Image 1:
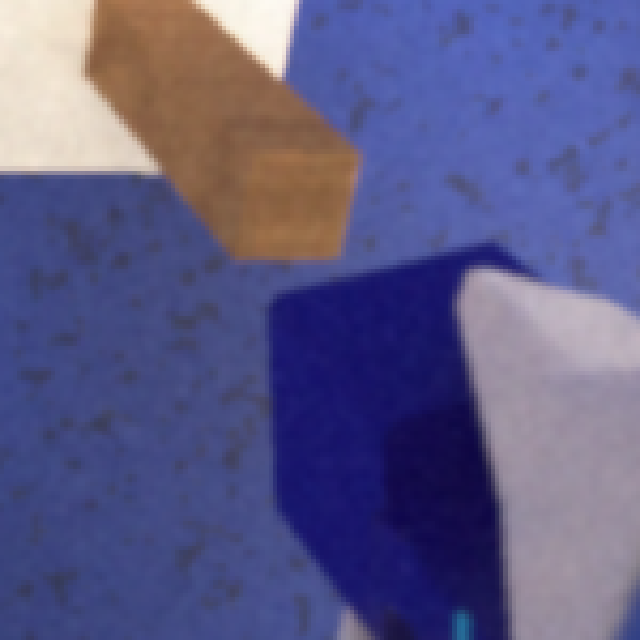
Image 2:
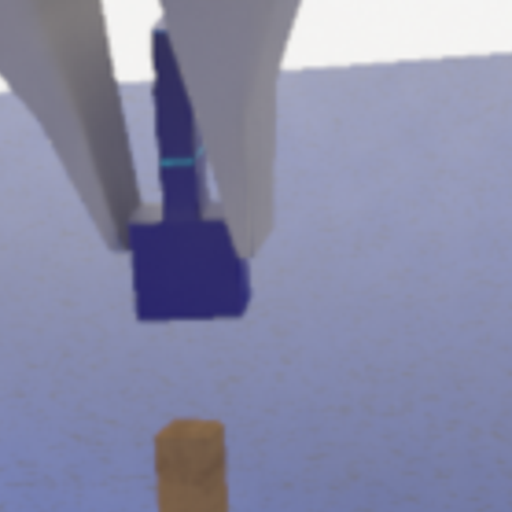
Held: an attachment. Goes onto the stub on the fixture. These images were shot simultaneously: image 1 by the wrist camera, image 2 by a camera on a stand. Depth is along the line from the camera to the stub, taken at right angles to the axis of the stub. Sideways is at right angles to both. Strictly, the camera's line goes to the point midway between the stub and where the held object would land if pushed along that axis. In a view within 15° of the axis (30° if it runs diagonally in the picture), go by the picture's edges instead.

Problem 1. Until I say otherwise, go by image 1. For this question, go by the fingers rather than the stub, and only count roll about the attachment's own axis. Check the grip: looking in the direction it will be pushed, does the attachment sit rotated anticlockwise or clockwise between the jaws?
It sits rotated anticlockwise between the jaws.
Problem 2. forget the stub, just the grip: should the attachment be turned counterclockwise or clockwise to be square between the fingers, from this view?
clockwise
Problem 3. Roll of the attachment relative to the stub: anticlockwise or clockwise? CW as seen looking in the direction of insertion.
Anticlockwise
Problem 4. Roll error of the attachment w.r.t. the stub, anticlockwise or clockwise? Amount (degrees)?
Anticlockwise, 13°
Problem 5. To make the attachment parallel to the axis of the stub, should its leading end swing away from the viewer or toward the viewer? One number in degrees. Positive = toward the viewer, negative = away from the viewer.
1
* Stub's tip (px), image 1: (303, 212)
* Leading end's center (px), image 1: (387, 378)
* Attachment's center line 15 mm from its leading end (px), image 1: (482, 477)
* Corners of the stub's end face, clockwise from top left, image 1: (269, 169), (353, 169), (335, 253), (252, 254)
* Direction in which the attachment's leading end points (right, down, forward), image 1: [-0.36, -0.36, 0.86]
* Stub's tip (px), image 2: (188, 424)
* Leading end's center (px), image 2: (194, 309)
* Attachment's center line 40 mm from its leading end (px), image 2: (178, 105)
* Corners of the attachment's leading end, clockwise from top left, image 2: (147, 300), (252, 295), (243, 318), (135, 323)
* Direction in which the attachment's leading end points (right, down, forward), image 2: [0.04, 0.95, 0.30]
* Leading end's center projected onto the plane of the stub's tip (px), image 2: (200, 428)
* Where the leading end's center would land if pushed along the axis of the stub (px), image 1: (271, 244)
